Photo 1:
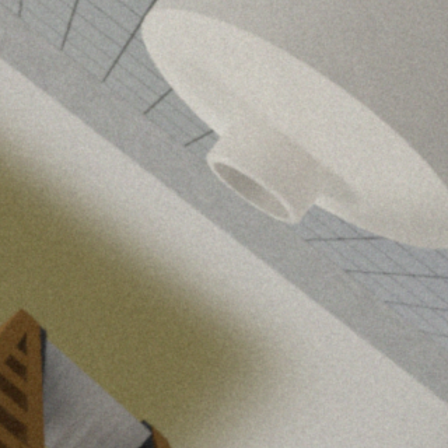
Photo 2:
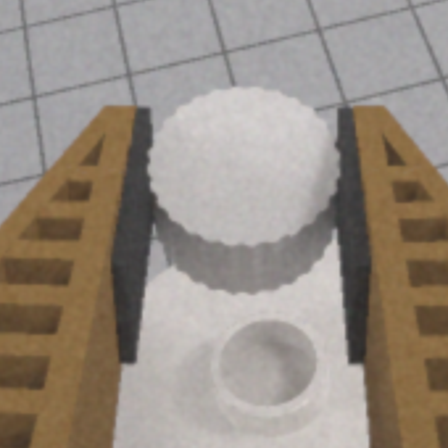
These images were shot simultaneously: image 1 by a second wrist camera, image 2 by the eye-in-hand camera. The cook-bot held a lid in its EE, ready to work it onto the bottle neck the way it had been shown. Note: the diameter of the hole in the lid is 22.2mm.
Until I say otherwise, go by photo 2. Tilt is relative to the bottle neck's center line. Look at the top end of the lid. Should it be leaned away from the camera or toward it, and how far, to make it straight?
Away from the camera, 2 degrees
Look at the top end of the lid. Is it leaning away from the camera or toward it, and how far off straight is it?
Toward the camera, 2 degrees
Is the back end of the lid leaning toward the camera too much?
Yes
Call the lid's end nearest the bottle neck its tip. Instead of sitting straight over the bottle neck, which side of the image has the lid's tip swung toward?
Left
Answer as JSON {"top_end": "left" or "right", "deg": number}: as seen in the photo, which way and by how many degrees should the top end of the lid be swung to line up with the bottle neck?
{"top_end": "left", "deg": 5}
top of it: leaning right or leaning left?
right
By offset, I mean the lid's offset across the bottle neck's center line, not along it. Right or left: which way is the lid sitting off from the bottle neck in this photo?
right
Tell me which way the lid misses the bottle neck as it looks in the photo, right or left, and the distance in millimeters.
Right, 1 millimeter
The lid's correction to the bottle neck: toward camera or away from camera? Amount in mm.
Toward camera, 1 mm.
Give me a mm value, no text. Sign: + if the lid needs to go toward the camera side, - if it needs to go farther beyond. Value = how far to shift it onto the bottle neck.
1
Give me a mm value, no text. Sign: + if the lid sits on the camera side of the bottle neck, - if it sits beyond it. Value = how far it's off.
-1
